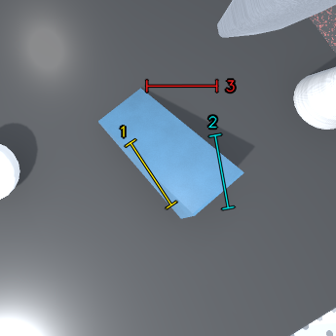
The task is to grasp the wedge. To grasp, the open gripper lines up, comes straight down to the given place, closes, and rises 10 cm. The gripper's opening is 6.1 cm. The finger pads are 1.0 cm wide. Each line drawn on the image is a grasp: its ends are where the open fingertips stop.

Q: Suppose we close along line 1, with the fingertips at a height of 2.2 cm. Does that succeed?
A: No.
